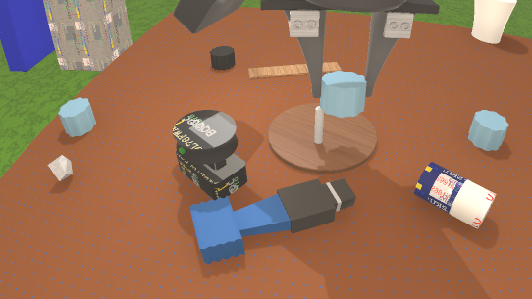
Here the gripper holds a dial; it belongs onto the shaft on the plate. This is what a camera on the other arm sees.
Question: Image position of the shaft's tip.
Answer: [320, 107]
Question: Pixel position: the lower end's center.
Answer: [342, 107]
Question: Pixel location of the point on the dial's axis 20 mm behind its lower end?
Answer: [343, 81]
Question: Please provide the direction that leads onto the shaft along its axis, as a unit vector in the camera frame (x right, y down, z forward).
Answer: [-0.07, 0.80, 0.59]
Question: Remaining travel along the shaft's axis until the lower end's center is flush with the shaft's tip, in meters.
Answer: 0.002 m
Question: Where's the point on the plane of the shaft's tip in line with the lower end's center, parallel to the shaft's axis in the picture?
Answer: [341, 109]
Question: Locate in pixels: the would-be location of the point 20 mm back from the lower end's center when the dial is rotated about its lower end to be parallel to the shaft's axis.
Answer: [344, 82]
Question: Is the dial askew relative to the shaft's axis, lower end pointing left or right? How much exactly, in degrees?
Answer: right, 1°
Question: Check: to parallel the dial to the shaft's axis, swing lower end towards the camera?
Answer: no
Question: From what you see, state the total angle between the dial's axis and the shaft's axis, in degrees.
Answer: 6°
